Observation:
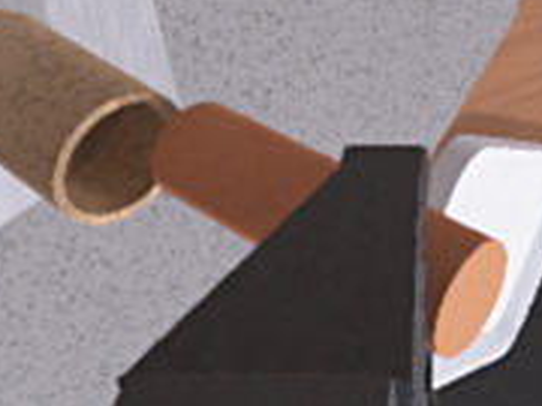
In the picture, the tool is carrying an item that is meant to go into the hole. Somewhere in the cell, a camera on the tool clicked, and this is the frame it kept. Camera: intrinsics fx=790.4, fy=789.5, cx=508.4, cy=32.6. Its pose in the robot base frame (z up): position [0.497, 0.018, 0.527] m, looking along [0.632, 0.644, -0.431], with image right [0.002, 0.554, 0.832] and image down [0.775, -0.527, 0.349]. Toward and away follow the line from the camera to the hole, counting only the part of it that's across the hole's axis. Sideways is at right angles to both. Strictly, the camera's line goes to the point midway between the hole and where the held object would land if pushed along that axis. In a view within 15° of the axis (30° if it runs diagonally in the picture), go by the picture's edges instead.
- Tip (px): (196, 148)
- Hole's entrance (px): (124, 158)
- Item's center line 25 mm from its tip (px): (282, 195)
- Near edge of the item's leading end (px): (165, 126)
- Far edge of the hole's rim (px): (161, 180)
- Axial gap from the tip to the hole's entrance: 8.8 mm
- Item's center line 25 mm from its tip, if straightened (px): (283, 202)
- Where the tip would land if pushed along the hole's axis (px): (168, 130)
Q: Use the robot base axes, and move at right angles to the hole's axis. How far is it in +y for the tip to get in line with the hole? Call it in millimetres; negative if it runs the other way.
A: -10.1
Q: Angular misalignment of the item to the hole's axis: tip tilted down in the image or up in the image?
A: Down
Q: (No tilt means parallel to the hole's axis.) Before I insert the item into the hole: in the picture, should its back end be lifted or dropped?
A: Dropped
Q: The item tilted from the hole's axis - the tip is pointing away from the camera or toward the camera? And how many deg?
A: 4° away
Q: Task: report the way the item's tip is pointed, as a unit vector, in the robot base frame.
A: [0.08, -0.01, -1.00]
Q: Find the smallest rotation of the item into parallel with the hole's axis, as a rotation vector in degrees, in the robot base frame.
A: [1, 4, 0]
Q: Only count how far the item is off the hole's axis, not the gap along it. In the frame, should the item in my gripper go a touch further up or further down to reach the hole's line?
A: down
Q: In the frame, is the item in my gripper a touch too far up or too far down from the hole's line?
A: up
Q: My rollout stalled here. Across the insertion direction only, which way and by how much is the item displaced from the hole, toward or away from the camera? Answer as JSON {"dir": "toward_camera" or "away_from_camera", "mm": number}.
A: {"dir": "away_from_camera", "mm": 4.7}
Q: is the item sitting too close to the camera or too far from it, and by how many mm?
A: too far from the camera, 4.7 mm
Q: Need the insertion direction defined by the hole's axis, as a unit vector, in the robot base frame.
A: [0.00, 0.00, -1.00]
